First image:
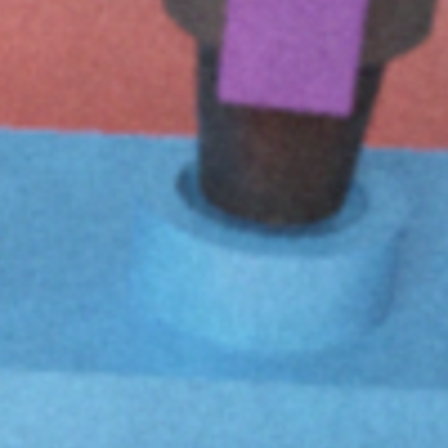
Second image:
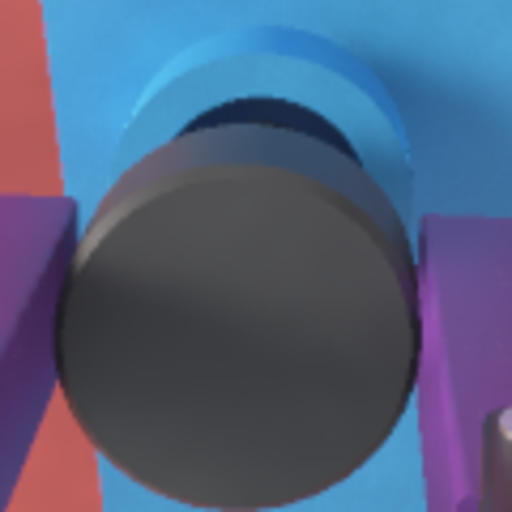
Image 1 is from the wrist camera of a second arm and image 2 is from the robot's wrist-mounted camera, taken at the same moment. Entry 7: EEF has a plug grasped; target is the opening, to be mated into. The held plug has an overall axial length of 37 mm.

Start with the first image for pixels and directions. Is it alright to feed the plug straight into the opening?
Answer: Yes. It's lined up and straight, so guide it straight in.
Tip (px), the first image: (272, 190)
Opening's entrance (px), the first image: (272, 191)
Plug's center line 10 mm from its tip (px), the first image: (281, 117)
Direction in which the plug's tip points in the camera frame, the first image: [-0.05, 0.87, 0.49]
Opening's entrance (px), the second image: (260, 202)
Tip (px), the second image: (260, 202)
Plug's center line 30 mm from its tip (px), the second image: (242, 314)
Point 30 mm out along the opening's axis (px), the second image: (242, 313)
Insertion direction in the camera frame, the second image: [-0.03, -0.16, 0.99]
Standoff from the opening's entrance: 0.2 mm
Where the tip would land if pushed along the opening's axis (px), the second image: (260, 202)
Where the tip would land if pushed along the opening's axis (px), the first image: (272, 191)
